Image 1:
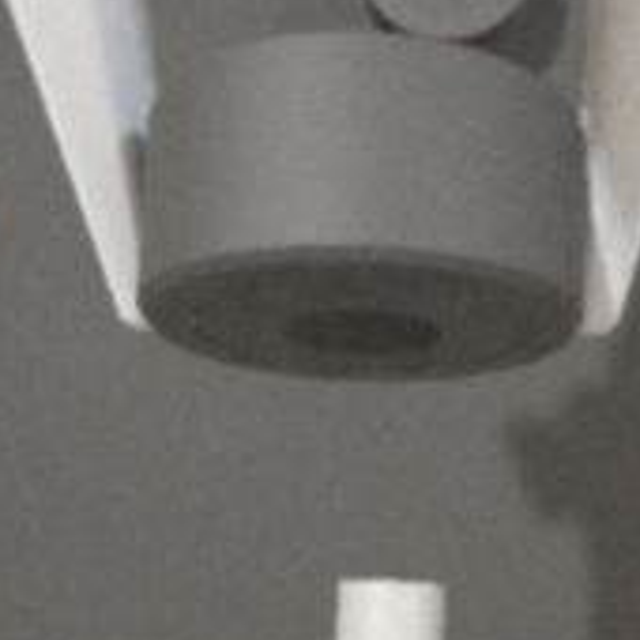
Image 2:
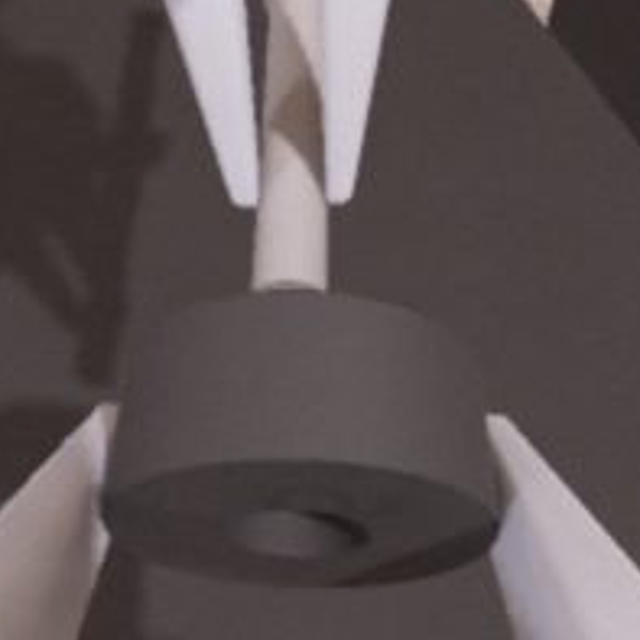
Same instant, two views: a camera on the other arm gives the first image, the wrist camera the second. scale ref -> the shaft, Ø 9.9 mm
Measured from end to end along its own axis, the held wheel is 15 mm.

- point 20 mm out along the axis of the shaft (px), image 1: (396, 376)
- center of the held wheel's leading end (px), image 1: (360, 333)
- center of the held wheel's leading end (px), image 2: (302, 378)
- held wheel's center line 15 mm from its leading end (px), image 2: (299, 530)
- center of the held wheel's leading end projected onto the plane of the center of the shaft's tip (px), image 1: (353, 576)
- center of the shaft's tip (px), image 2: (288, 300)
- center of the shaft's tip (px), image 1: (391, 584)
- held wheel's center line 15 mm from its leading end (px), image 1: (366, 158)
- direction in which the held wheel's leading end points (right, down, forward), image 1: [-0.03, 0.99, -0.15]

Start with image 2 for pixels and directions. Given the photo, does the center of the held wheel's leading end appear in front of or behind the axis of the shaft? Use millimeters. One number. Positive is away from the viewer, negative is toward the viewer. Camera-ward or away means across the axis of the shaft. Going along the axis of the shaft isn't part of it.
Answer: -16.8

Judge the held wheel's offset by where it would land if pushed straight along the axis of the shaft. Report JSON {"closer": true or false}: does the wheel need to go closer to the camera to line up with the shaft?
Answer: {"closer": false}

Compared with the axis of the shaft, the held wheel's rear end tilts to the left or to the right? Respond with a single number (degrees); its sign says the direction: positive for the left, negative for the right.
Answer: 0
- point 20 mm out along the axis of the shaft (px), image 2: (283, 448)

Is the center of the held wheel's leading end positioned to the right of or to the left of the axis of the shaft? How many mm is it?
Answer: right, 1.8 mm
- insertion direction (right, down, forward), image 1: [-0.03, 0.99, -0.15]
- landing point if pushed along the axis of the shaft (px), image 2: (305, 224)
